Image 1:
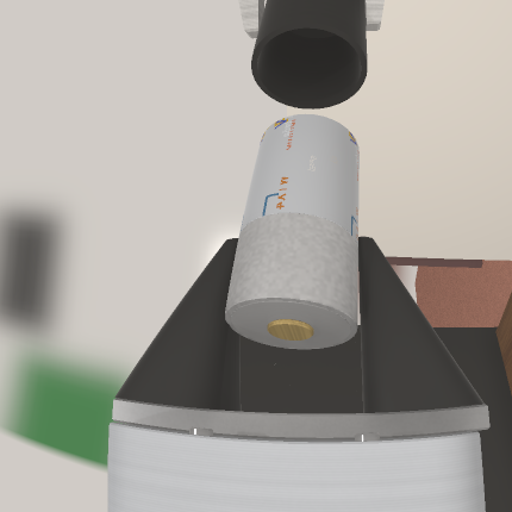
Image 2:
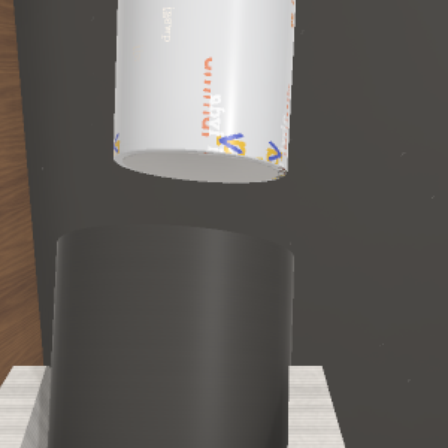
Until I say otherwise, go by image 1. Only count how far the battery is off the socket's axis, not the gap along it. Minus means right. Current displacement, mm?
-2.3 mm
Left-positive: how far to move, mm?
2.3 mm
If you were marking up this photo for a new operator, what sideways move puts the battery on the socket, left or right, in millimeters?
Left, 2.3 mm
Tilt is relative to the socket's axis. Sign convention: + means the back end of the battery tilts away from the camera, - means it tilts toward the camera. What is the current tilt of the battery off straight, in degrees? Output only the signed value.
-8.3
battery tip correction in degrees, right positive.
-2.9
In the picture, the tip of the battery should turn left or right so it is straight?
left
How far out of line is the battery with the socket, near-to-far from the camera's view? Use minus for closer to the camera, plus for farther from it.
+17.7 mm
